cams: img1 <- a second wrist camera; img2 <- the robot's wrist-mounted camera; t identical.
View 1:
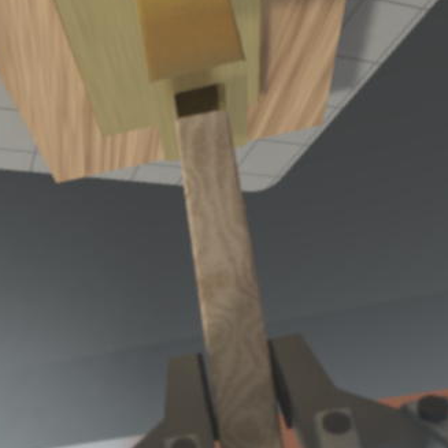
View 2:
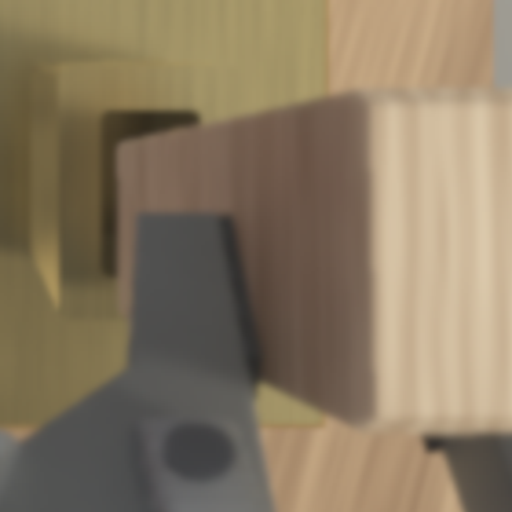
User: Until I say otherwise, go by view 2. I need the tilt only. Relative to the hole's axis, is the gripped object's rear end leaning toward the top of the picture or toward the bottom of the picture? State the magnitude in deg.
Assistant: Up, 6°
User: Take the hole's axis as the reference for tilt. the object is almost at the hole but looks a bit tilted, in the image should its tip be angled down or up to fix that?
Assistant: its tip should be angled up.
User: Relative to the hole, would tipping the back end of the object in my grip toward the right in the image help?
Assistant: No
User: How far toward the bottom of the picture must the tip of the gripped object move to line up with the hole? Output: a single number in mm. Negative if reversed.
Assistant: -3.3
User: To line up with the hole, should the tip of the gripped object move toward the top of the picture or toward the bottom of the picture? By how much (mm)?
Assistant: Up, 3.3 mm
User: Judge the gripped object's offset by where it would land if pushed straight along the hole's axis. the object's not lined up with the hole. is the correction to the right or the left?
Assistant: to the left
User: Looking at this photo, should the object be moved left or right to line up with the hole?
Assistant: It should be moved left.
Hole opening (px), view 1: [202, 116]
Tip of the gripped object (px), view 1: [203, 135]
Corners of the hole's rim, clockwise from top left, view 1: [173, 93], [224, 81], [227, 137], [182, 147]
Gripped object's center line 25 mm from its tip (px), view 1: [217, 229]
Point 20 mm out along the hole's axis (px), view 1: [215, 181]
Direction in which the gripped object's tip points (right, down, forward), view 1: [-0.09, -0.96, 0.28]
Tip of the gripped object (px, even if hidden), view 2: [167, 229]
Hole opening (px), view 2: [150, 193]
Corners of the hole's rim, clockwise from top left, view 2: [101, 109], [201, 109], [199, 276], [100, 277]
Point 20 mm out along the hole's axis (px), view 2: [176, 211]
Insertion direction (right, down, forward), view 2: [-0.03, -0.06, 1.00]
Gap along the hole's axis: 8.6 mm
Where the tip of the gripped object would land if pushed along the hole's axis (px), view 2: [157, 220]
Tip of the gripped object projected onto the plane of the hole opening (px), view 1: [197, 108]
